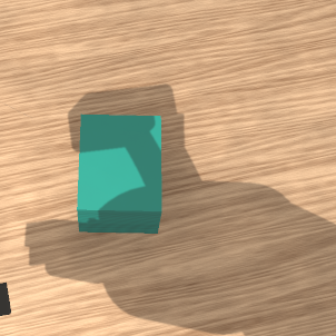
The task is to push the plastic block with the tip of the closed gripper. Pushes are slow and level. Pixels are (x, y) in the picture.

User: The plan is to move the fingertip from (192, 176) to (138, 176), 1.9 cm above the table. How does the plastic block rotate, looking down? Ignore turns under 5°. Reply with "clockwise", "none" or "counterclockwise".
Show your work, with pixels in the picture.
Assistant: In the picture, it goes mostly left.
The center of mass is at (119, 174).
The push's line passes through the center of mass.
Pushing left, through the center of mass, slides it with almost no turn.
Answer: none
